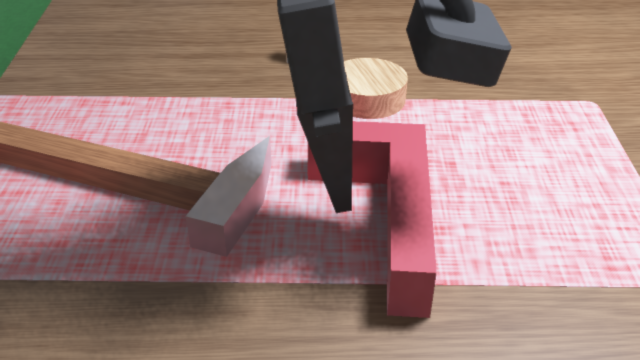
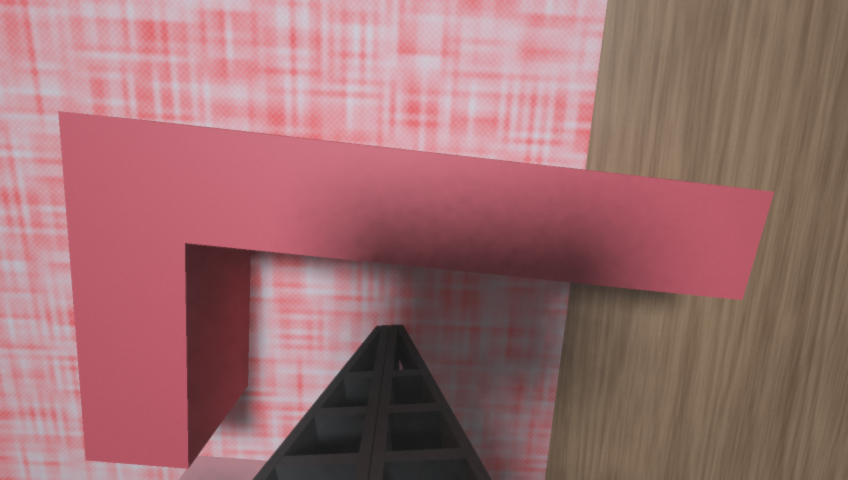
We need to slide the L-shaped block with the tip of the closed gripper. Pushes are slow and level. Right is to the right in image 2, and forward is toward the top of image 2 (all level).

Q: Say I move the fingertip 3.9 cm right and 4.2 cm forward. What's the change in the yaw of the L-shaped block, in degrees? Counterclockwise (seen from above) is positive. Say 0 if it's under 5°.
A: 14
